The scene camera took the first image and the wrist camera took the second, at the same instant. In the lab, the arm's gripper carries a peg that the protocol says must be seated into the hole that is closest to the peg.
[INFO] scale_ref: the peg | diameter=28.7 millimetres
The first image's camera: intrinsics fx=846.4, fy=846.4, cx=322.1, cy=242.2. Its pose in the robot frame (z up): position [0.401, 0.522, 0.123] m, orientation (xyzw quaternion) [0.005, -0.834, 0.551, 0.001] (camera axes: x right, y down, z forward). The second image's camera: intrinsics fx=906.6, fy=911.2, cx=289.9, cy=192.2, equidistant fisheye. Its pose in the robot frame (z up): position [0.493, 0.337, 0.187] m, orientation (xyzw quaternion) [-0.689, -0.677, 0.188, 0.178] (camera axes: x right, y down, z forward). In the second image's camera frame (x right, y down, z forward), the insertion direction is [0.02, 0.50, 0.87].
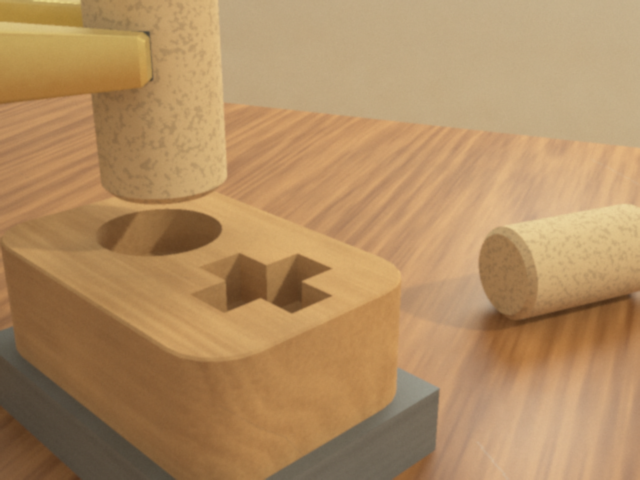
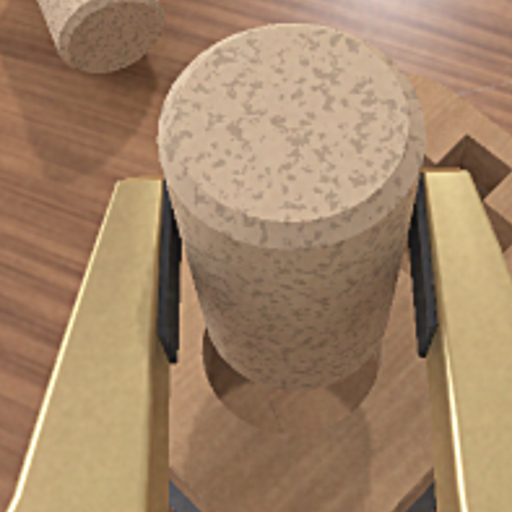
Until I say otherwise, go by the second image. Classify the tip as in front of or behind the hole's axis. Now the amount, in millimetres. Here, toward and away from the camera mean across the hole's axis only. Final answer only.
behind, 2 mm
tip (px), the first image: (165, 186)
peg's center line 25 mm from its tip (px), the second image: (294, 233)

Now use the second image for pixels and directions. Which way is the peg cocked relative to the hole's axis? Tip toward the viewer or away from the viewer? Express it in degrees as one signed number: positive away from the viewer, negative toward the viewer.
+1
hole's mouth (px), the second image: (291, 346)
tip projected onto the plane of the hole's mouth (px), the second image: (297, 333)
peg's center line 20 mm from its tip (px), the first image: (158, 101)
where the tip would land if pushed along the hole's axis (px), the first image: (168, 232)
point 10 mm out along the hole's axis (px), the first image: (156, 191)
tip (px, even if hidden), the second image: (296, 305)
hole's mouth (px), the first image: (159, 230)

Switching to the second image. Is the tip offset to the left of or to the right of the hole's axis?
right

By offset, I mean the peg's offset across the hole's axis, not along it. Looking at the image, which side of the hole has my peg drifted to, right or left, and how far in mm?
Right, 1 mm
